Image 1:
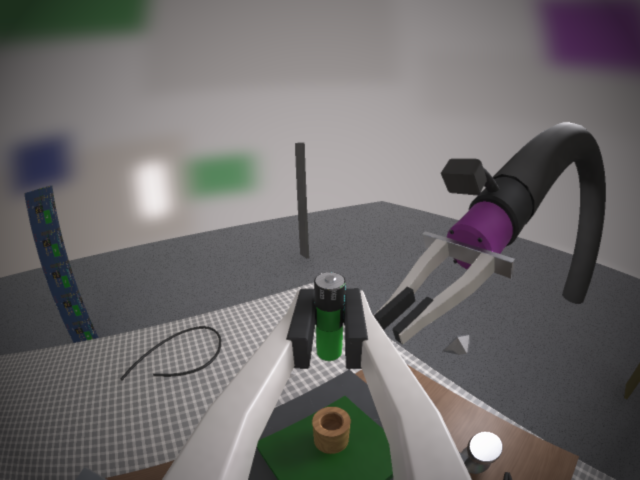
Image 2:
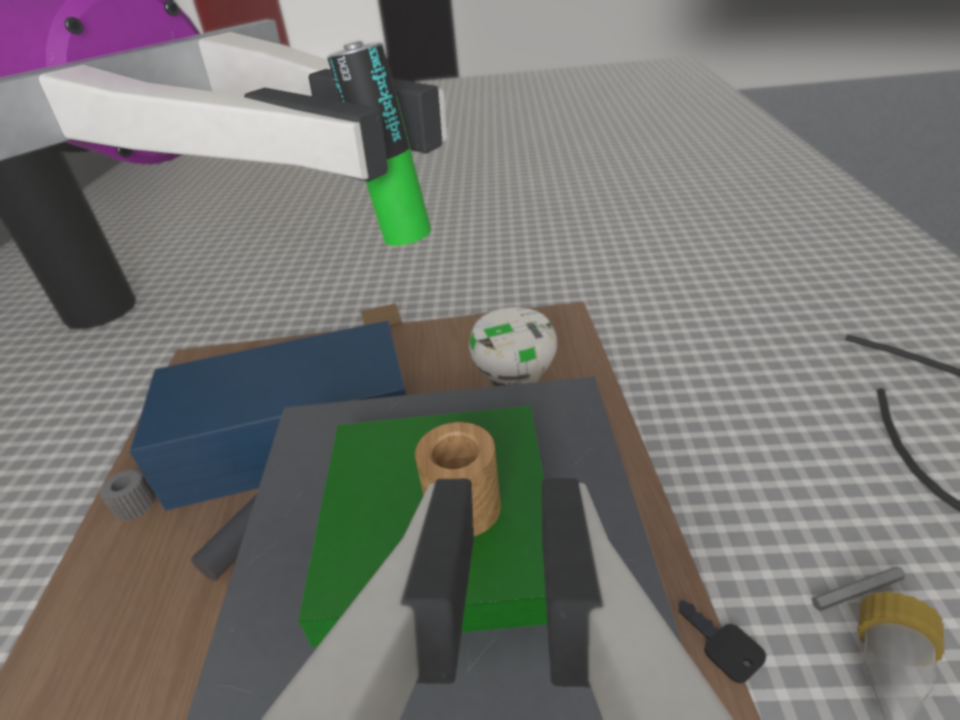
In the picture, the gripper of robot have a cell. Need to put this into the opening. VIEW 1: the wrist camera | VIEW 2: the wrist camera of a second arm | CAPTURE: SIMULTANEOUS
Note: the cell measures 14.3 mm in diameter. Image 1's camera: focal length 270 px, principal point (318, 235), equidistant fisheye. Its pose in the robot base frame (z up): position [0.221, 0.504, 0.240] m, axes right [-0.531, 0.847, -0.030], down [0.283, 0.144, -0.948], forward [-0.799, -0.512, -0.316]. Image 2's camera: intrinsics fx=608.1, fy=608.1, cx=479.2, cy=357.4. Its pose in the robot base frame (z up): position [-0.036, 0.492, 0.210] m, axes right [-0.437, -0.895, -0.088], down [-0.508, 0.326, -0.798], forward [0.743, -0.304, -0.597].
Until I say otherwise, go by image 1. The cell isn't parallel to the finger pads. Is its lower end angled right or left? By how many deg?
Left, 1.6°
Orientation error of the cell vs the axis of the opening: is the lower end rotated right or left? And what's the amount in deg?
Left, 0.9°
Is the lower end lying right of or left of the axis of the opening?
Left
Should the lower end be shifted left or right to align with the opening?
Right
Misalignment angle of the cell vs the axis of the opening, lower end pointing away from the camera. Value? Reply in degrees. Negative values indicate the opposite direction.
7.4
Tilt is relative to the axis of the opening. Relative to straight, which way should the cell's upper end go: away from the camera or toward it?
Its upper end should go away from the camera.
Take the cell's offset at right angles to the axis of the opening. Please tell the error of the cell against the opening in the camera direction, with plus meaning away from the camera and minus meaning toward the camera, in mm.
-6 mm
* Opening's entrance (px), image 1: (331, 421)
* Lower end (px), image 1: (329, 351)
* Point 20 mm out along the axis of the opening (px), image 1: (331, 407)
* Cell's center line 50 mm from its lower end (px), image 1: (329, 280)
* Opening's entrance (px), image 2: (454, 449)
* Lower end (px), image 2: (408, 236)
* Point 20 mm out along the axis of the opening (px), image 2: (448, 409)
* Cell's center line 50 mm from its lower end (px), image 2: (354, 48)
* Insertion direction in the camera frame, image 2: [0.09, 0.80, 0.60]
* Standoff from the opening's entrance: 84 mm
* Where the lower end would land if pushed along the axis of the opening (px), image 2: (443, 441)
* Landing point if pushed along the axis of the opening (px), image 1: (329, 427)
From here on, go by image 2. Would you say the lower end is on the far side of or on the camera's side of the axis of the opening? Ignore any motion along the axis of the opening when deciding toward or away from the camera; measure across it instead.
Far side
